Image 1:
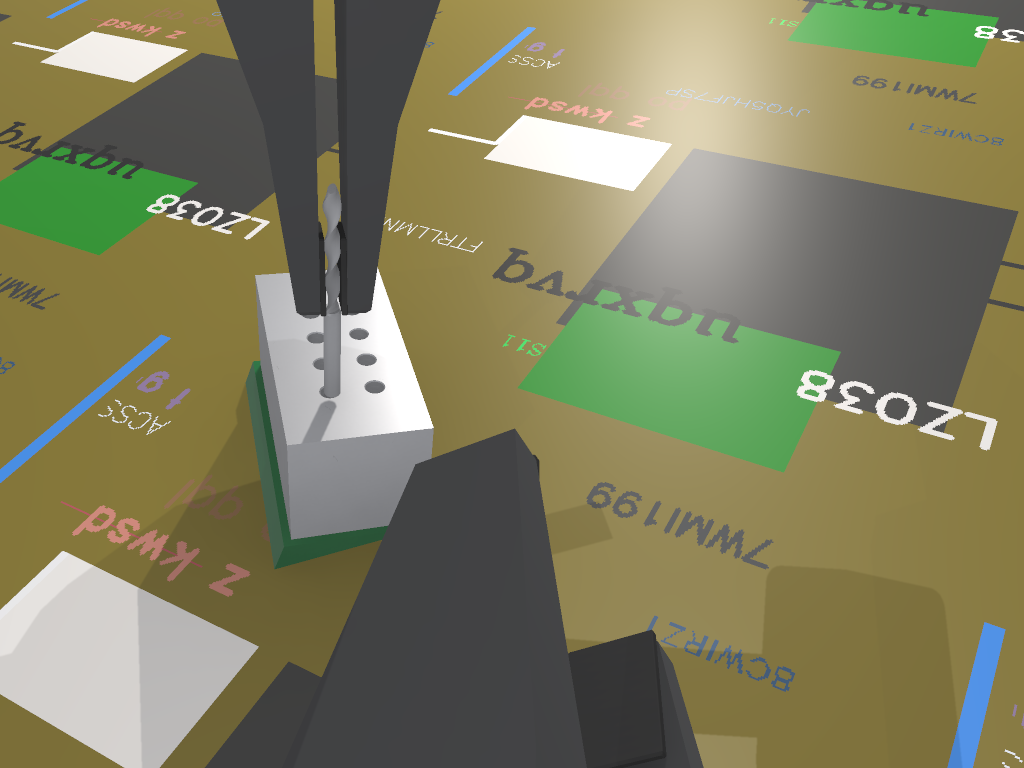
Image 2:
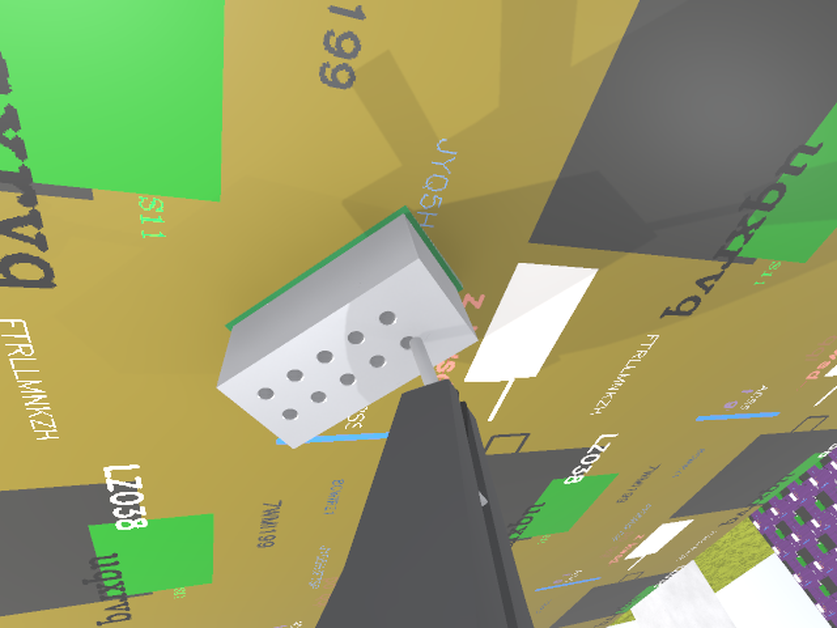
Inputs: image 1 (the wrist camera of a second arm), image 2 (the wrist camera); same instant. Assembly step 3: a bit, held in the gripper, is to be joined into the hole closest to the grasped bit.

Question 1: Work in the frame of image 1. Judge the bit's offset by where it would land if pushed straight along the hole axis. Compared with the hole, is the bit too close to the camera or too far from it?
Too close
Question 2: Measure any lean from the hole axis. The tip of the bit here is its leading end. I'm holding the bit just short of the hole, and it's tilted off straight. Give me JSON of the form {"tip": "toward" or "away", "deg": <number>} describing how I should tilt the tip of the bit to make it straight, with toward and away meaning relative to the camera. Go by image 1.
{"tip": "toward", "deg": 4}
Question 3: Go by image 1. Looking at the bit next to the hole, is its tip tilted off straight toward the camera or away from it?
Its tip is tilted off away from the camera.
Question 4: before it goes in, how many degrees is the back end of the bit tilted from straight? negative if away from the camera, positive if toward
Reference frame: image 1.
+4°
